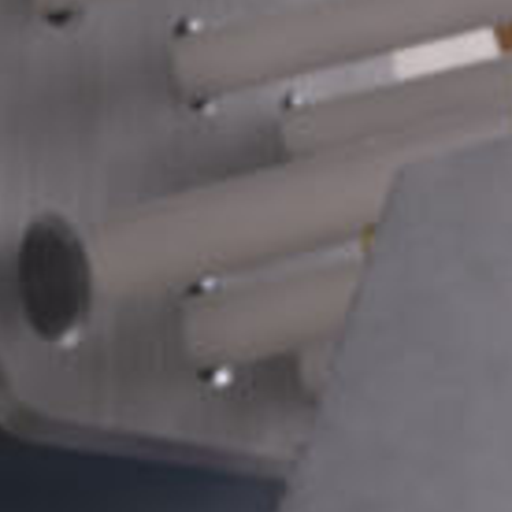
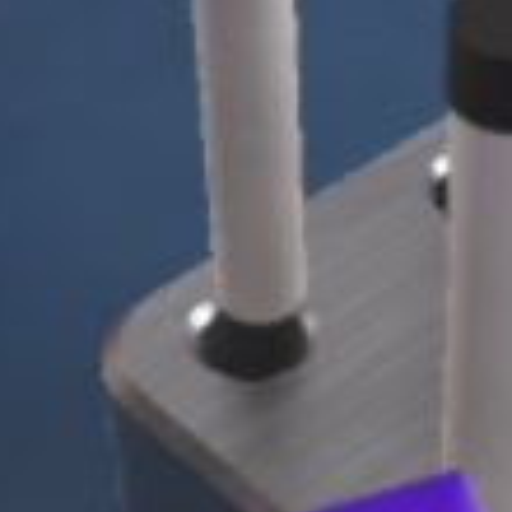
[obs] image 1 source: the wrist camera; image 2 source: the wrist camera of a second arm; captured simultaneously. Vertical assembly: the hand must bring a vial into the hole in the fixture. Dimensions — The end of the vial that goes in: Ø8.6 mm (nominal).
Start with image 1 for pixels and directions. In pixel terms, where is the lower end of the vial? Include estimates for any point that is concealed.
[109, 260]

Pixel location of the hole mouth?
[56, 279]

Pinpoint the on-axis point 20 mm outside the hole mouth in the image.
[252, 232]

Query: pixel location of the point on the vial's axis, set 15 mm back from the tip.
[253, 220]

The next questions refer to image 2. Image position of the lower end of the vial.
[261, 296]

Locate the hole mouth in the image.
[251, 334]

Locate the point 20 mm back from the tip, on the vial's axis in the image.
[251, 128]

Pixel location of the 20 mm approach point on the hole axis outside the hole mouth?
[242, 177]

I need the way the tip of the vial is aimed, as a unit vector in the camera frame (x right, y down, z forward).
[-0.01, 0.68, 0.73]

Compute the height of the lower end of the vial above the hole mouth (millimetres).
5.1

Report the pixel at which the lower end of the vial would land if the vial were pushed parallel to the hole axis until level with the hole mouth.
[263, 334]

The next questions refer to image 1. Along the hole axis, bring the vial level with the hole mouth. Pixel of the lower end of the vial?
[60, 272]

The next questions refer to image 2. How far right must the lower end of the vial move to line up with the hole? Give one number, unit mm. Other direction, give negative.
-1.1

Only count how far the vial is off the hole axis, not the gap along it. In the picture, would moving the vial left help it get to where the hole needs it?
Yes

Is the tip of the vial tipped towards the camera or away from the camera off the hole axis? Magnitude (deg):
2° towards

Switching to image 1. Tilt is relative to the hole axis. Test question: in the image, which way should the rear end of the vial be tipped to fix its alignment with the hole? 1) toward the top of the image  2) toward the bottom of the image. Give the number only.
2

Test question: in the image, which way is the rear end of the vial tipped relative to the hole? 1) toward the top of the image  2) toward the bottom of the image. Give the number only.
1

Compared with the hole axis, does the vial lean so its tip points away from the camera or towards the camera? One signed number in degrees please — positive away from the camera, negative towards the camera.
2
